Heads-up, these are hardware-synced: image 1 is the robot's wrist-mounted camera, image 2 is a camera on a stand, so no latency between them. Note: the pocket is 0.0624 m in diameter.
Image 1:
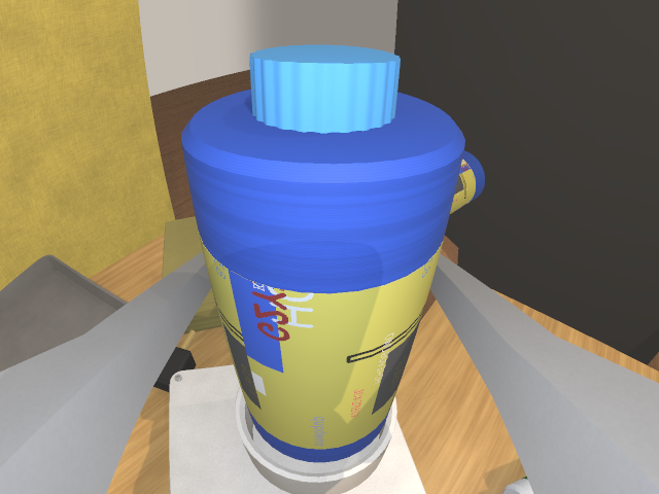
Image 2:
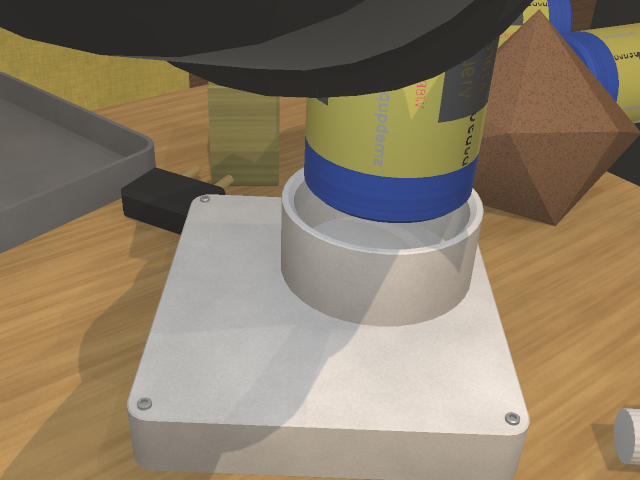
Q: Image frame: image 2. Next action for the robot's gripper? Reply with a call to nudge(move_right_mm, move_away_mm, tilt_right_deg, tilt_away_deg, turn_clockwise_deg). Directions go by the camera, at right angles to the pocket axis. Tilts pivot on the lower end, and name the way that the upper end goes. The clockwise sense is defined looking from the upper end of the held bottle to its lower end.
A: nudge(-1.3, 1.1, 0, 0, 0)
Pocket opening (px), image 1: (315, 404)
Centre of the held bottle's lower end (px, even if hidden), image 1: (318, 399)
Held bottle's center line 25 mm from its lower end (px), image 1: (319, 367)
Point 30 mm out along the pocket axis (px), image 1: (315, 367)
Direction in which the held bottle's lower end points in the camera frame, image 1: [-0.02, 0.79, 0.61]
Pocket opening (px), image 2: (382, 197)
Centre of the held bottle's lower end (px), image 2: (387, 182)
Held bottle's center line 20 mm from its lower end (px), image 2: (392, 129)
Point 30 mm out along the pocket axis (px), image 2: (389, 118)
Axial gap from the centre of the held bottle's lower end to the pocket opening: 7 mm
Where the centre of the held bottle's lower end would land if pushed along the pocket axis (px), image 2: (385, 199)
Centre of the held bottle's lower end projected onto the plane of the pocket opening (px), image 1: (318, 406)
